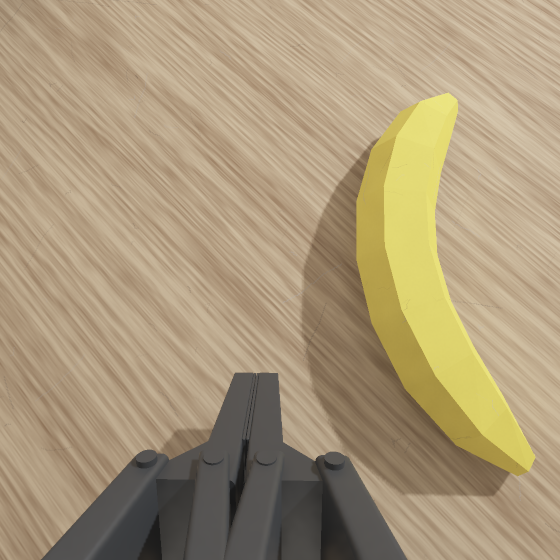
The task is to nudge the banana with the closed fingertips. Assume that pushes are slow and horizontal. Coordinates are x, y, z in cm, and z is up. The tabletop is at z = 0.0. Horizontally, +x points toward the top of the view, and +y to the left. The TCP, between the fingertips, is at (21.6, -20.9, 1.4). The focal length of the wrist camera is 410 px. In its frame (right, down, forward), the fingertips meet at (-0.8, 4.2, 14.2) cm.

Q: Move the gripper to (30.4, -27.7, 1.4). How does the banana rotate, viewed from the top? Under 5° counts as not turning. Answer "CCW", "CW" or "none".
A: CW
